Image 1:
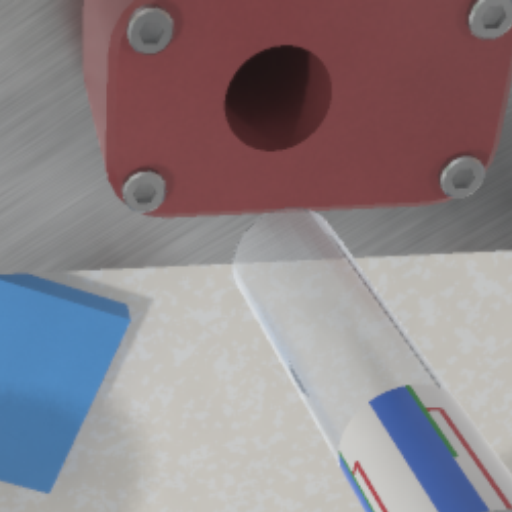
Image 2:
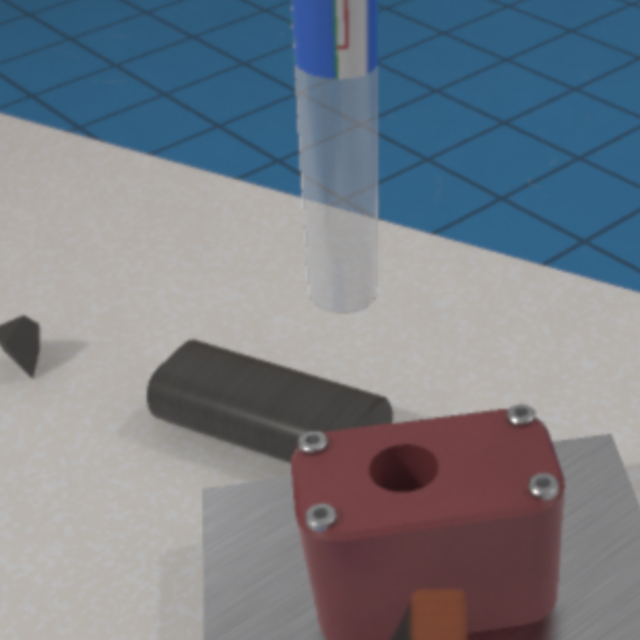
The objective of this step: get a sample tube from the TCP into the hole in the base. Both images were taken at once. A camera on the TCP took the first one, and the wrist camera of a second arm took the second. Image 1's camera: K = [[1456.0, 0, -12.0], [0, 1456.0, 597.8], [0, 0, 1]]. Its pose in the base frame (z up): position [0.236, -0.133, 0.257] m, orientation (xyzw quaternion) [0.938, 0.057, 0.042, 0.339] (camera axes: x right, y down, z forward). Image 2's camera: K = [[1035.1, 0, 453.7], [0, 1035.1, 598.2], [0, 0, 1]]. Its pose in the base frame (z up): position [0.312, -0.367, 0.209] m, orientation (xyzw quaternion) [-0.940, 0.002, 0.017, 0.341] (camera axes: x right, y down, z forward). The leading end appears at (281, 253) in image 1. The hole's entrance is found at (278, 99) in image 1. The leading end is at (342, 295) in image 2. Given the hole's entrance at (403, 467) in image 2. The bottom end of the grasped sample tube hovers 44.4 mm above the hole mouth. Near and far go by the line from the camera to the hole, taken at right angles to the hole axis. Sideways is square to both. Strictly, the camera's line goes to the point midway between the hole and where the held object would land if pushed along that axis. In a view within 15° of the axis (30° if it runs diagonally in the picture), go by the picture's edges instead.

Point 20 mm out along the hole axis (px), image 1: (307, 157)
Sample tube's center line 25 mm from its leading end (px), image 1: (350, 360)
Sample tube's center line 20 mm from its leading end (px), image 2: (339, 190)
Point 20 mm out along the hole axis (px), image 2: (396, 394)
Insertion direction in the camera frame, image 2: [0.03, 0.64, 0.77]
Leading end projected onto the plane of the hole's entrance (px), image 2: (366, 476)
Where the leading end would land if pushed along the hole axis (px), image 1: (220, 108)
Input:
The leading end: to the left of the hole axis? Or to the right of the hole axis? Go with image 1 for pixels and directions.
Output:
Left
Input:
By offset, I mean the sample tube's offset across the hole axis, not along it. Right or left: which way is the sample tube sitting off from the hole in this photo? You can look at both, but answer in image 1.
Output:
left
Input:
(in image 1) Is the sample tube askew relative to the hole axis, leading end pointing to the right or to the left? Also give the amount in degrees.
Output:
5 degrees left
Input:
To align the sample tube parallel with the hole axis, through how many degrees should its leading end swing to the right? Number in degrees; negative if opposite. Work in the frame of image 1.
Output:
5
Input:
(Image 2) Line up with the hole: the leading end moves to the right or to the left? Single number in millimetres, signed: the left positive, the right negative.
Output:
-8.0
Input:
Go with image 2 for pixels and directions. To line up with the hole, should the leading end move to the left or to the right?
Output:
Right
